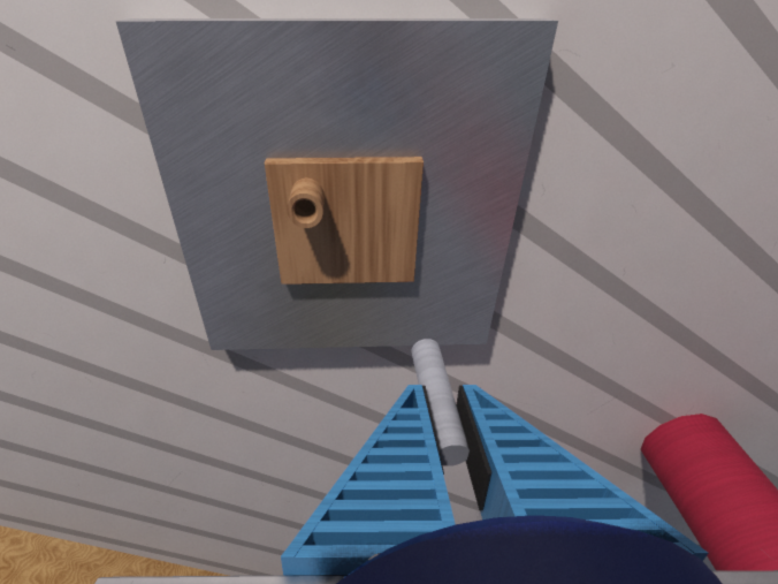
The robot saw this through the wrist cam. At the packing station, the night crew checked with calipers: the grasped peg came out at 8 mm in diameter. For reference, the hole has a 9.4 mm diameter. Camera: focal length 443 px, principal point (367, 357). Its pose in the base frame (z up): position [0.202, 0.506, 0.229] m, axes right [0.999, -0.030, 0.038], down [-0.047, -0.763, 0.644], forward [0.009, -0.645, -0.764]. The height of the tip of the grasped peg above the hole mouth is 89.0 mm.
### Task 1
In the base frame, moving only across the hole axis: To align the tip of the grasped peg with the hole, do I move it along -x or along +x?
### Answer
-x
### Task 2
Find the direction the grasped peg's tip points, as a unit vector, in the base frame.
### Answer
[-0.03, 0.03, -1.00]
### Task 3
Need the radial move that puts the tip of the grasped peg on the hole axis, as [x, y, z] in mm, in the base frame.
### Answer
[-39.9, 6.6, 0.0]
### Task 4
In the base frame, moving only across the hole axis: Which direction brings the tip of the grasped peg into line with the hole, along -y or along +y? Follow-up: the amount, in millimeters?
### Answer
+y, 7 mm
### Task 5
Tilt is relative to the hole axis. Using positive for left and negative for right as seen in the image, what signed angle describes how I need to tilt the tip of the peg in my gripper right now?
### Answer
-2°
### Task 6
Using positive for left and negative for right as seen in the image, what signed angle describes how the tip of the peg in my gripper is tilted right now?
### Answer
2°
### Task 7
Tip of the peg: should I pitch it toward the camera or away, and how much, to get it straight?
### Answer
Away, 2°
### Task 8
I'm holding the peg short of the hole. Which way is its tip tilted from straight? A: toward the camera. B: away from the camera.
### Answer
A
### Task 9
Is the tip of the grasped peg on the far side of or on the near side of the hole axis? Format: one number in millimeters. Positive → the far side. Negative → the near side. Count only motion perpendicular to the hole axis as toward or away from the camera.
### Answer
6
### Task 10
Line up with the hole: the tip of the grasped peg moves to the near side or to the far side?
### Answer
near side
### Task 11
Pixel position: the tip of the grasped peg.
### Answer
(425, 349)
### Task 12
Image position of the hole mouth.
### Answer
(304, 211)
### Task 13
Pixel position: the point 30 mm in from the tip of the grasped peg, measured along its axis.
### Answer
(446, 433)
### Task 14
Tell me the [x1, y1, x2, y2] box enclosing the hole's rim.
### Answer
[293, 200, 315, 221]
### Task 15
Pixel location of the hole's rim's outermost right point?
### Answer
(315, 210)
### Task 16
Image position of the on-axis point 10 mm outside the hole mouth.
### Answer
(303, 220)
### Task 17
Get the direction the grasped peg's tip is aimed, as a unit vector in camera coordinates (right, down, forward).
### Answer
[-0.07, -0.67, 0.74]
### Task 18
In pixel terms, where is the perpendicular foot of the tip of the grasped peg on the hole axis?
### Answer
(282, 337)
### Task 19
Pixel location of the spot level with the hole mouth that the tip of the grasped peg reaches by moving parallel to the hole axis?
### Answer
(397, 221)
